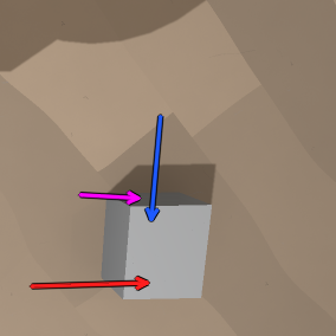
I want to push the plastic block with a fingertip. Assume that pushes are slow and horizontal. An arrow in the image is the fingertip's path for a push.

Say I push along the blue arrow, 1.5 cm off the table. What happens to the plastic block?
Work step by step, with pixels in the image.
The push goes from [160, 116] to [151, 219].
In the image, it goes mostly down.
The center of mass is at [152, 243].
The push's line passes through the center of mass.
Pushing down, through the center of mass, slides it with almost no turn.
Answer: It slides along with almost no turn.
